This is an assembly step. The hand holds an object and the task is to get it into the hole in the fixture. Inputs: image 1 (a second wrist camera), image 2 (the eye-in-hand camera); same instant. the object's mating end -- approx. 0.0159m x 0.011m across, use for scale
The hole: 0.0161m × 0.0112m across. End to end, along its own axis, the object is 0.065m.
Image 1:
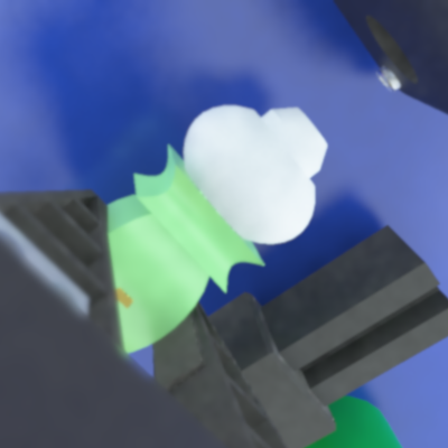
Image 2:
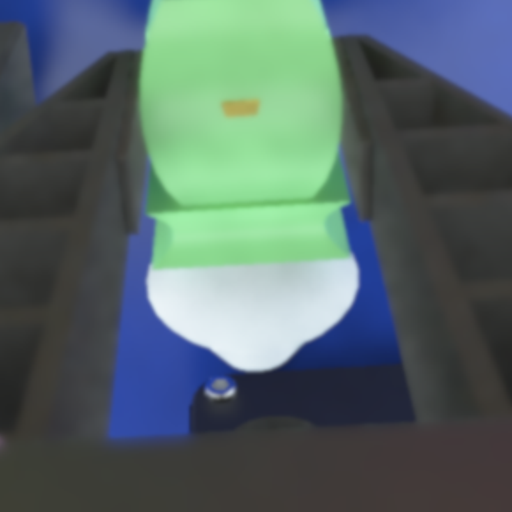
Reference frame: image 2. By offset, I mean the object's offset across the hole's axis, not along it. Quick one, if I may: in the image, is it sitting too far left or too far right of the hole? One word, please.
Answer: left
